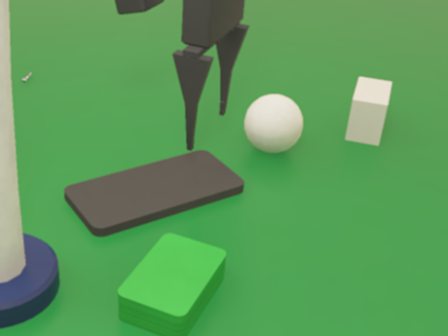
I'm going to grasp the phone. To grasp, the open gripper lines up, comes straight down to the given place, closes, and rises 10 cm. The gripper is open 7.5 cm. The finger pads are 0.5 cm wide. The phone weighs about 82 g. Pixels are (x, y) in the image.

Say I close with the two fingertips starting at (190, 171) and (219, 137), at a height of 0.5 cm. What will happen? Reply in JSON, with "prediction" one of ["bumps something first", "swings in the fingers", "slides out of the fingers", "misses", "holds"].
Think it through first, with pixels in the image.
Way in: a finger hits the phone at (188, 167).
Answer: {"prediction": "bumps something first"}
